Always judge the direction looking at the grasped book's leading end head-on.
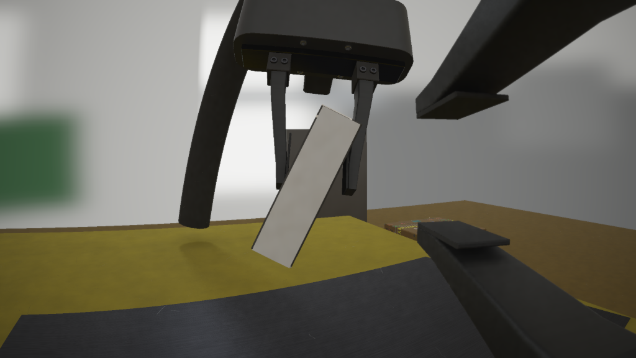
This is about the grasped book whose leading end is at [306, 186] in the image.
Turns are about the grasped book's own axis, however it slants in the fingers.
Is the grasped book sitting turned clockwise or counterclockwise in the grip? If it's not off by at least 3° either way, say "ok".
Clockwise
